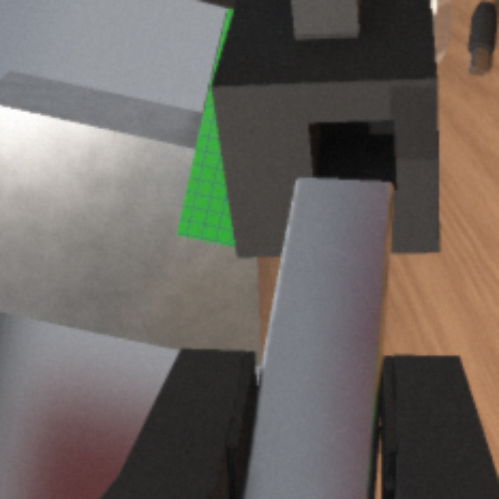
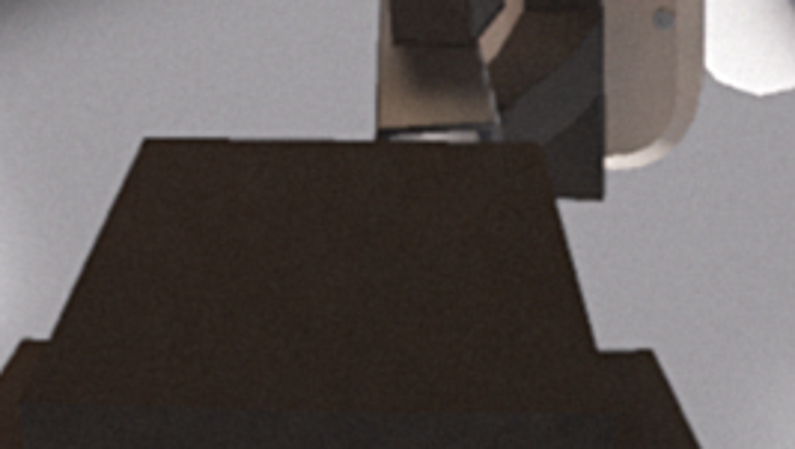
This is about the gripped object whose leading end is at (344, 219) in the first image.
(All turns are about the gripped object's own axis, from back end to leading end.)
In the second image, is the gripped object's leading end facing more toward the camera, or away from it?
toward
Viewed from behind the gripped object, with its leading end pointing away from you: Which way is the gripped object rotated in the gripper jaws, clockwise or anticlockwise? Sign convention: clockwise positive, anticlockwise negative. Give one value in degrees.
0.0
